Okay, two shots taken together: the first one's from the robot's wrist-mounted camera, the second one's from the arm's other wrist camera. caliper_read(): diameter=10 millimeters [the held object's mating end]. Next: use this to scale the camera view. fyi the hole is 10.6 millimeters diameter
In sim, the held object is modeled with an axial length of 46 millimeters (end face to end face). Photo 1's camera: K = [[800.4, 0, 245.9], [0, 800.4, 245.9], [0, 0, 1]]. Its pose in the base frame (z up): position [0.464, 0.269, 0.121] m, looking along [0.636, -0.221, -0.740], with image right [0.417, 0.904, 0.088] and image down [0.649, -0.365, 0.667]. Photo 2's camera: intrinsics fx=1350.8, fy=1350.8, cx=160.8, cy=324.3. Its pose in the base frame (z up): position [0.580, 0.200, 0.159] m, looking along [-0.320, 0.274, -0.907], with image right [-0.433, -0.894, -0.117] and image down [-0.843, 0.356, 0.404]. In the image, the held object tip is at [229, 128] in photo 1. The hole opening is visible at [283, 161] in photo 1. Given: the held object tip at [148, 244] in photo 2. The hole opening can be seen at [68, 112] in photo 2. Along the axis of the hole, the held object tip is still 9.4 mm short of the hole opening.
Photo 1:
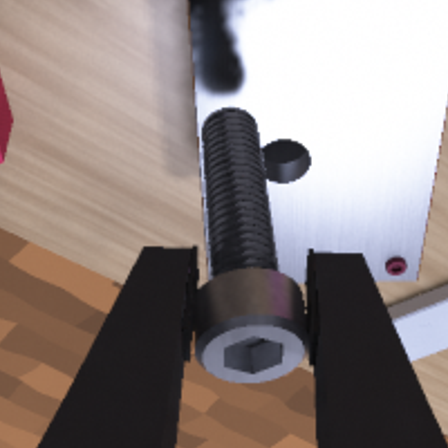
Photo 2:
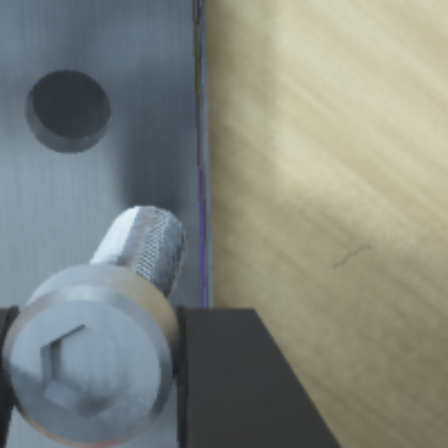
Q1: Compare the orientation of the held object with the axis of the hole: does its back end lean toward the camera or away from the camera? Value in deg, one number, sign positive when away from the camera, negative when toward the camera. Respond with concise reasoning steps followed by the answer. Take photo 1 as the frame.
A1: If it were straight, the held object would be seen about 34° from end-on
It's seen about 40° from end-on
Its back end leans 40 - 34 = 6° away from the camera, so its tip points toward the camera
Answer: 6
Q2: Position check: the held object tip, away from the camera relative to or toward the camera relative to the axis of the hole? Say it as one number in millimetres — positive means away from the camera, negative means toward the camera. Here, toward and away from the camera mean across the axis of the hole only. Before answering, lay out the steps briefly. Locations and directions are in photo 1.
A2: Photo 1: tip at [229, 128], hole at [283, 161]
Photo 2: tip at [148, 244], hole at [68, 112]
Let g be the gap along the axis, d the offset away from photo 1's camera, and s the offset to the right in photo 1
s ≈ -9.5 mm
In photo 1 it looks -6.4 mm out along the axis: 0.59 g + 0.81 d + 0.04 s = -6.4
In photo 2 it looks 11.1 mm out along the axis: 0.28 g - 0.87 d + 0.41 s = 11.1
Solving: g = 9.3 mm, d = -14.2 mm
Answer: -14.2
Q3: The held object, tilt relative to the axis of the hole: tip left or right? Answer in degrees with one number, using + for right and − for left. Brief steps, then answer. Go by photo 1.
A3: Tip at [229, 128]
30 mm back along its center line: [243, 261]
If it were straight, that would be at [228, 246]
The difference has a component of 14.1 px right
At about 6.94 px/mm, that's 14.1 / 6.94 = 2.0 mm
Its back end leans asin(2.0 / 30) = 4° that way, so its tip points left
Answer: -4
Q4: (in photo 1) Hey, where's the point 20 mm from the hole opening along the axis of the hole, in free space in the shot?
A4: [288, 230]
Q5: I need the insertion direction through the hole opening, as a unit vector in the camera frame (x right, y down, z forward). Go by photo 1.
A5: [-0.01, -0.67, 0.74]
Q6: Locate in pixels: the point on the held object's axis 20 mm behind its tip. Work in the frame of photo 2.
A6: [125, 289]
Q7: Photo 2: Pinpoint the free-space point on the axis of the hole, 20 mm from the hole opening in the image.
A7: [49, 159]
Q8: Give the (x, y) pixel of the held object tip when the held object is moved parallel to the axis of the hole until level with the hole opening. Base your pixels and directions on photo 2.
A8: [151, 218]
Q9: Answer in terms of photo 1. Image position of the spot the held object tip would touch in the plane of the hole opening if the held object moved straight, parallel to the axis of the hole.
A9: [230, 98]
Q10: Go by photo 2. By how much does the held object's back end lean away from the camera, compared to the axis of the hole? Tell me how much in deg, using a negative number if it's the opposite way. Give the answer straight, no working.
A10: -5
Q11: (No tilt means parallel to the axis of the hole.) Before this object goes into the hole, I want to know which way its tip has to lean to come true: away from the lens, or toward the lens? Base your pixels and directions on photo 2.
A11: Toward the lens
